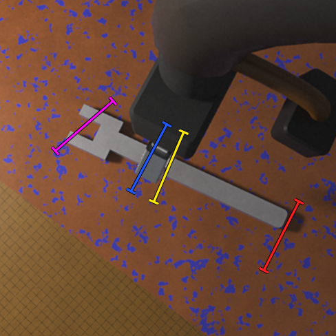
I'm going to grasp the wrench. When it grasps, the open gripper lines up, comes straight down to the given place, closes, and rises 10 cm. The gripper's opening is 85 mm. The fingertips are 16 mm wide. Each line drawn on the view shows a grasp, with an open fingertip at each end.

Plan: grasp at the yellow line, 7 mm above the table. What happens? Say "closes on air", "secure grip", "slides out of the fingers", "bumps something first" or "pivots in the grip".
secure grip
